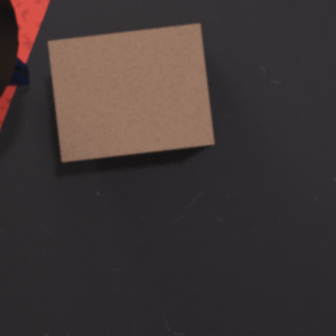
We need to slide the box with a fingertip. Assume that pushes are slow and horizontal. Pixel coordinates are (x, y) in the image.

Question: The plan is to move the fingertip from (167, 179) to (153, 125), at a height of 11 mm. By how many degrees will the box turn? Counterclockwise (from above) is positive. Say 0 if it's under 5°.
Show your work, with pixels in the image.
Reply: In the image, it goes mostly up.
The center of mass is at (140, 98). Projected to the push's height, it's at (145, 101).
The push's line passes through the center of mass.
Pushing up, through the center of mass, slides it with almost no turn.
Answer: 0
